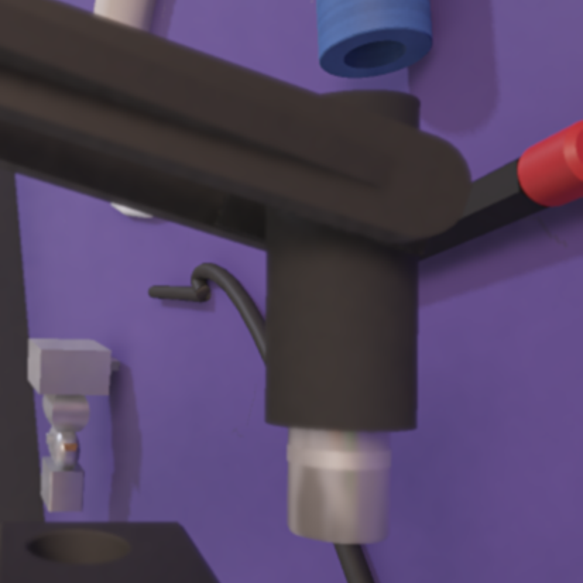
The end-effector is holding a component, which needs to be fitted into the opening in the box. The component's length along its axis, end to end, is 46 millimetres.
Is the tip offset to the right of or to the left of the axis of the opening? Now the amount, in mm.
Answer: right, 28 mm

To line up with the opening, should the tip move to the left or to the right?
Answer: left

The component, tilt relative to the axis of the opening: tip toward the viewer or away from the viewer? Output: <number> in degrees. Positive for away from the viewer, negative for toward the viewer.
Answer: -4

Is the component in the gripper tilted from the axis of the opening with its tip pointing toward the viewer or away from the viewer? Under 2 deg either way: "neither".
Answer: toward

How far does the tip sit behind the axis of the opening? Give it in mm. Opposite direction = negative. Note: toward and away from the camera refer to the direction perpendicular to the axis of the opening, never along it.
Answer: 8
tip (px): [337, 532]
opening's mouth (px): [77, 545]
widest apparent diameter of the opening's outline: 100 px
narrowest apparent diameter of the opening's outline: 33 px
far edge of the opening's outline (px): [85, 530]
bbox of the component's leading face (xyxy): [289, 522, 387, 543]
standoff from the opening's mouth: 1 mm
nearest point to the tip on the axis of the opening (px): [77, 536]
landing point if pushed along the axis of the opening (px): [337, 541]
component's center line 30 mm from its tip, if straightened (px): [347, 259]
